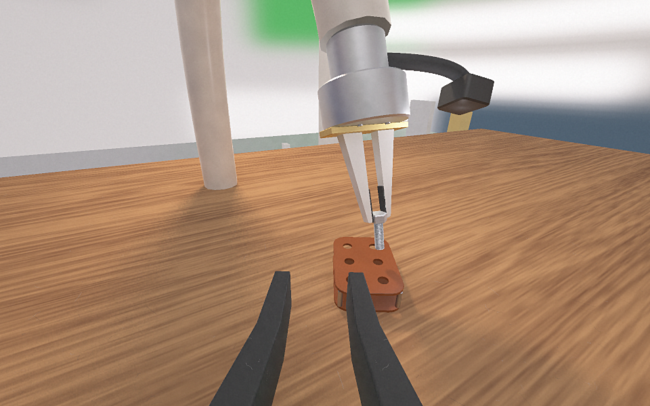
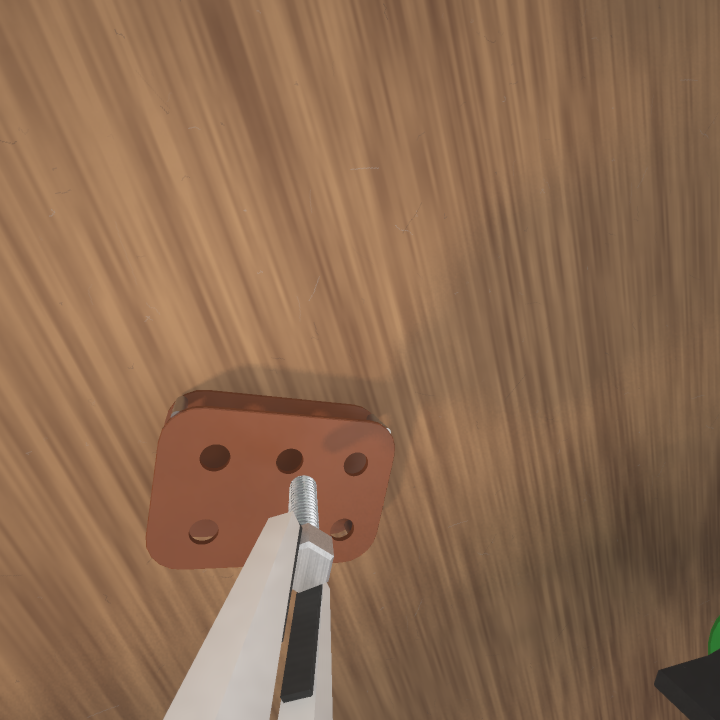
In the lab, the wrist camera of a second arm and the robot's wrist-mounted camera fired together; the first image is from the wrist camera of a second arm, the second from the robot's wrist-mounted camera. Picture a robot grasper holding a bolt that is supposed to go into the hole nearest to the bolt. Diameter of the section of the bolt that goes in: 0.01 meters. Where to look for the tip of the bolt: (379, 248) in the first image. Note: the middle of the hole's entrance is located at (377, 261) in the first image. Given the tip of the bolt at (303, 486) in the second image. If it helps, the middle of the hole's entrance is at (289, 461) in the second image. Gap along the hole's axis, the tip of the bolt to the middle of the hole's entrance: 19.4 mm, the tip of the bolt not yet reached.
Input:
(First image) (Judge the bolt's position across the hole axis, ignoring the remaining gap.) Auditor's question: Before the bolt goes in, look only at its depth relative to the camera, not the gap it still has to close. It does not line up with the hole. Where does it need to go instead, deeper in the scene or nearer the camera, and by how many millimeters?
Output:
Deeper in the scene, 1.9 mm

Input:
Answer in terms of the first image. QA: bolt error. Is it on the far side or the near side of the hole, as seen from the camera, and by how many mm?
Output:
Near side, 1.9 mm

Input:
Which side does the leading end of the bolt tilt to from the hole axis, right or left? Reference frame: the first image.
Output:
right

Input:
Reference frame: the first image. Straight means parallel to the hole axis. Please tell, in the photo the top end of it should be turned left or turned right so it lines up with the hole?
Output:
right

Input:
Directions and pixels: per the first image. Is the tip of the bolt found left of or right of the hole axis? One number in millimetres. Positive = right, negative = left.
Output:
-0.1

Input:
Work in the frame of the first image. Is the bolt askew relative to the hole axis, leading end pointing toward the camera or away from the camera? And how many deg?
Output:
toward, 7.5°

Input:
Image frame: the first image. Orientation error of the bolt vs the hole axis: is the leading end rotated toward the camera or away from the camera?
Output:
toward
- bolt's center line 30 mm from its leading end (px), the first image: (378, 221)
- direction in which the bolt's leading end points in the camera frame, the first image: [0.10, 0.96, 0.27]
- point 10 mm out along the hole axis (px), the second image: (294, 472)
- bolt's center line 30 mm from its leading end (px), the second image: (303, 545)
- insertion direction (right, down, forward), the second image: [-0.32, -0.21, 0.92]
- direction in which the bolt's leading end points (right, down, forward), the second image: [-0.14, -0.30, 0.94]
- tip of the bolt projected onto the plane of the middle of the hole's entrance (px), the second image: (294, 462)
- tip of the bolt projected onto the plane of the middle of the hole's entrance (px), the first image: (377, 262)

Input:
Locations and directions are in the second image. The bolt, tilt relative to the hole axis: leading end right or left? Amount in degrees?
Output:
right, 11.6°

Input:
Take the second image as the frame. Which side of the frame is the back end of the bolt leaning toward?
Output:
Left
